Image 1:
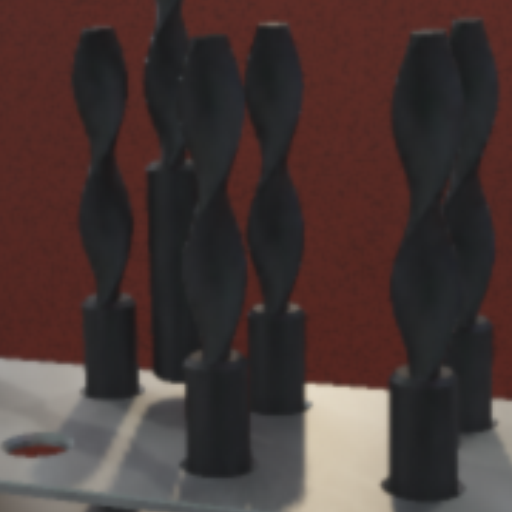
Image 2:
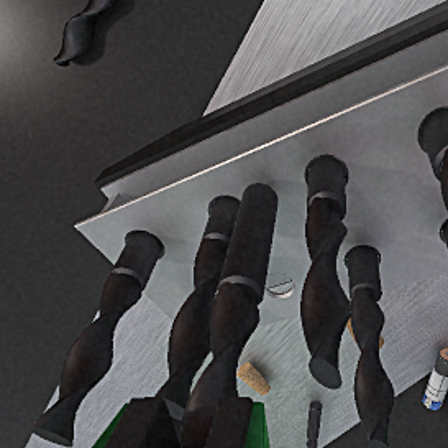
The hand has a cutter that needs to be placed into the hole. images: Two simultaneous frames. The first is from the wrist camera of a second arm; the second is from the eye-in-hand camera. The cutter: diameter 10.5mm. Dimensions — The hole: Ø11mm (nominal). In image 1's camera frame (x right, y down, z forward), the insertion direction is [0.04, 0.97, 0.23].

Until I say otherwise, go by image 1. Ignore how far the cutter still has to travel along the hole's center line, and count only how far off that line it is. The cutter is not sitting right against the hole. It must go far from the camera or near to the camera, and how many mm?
Near to the camera, by 27.3 mm.
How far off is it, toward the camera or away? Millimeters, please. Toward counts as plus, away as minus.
-27.3 mm
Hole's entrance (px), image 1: [37, 444]
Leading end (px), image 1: [180, 377]
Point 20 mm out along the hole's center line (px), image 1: [31, 333]
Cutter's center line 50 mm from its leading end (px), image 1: [172, 115]
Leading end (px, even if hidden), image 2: [260, 197]
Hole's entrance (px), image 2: [277, 286]
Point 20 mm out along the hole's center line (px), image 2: [273, 326]
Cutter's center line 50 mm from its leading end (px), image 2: [233, 324]
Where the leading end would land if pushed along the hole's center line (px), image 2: [262, 192]
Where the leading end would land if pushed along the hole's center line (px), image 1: [180, 392]
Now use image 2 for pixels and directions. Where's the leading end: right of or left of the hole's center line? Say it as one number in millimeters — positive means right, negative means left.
-9.8
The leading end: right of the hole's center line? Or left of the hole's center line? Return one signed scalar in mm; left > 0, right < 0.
+9.8
